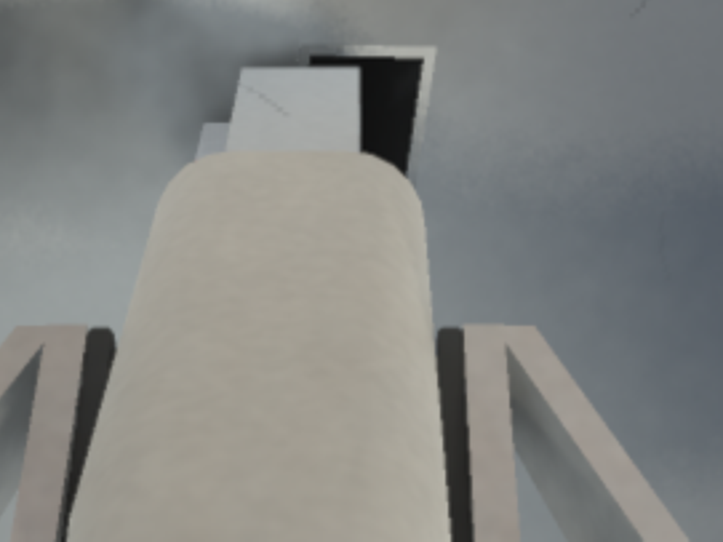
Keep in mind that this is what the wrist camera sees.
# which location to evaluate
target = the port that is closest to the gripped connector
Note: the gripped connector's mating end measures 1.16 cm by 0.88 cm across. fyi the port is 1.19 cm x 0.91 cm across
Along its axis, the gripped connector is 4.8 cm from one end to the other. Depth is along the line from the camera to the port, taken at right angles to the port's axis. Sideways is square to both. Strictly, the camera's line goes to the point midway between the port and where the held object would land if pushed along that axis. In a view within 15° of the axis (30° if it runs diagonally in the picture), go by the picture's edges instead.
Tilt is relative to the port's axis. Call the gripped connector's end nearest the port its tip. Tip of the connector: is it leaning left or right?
Right.
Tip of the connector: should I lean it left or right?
Left.
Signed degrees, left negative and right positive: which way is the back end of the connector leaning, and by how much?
-11°
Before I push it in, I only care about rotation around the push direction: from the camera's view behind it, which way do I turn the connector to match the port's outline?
Clockwise
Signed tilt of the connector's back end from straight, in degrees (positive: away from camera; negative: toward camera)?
-11°
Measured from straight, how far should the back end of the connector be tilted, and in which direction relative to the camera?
11°, away from the camera
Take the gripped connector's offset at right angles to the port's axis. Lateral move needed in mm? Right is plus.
3.1 mm
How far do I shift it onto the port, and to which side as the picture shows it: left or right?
3.1 mm to the right
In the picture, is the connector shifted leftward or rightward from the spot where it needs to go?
It's shifted leftward.
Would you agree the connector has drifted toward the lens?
Yes
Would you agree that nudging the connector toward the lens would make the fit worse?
Yes
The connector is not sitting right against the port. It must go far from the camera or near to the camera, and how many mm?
Far from the camera, by 1.8 mm.
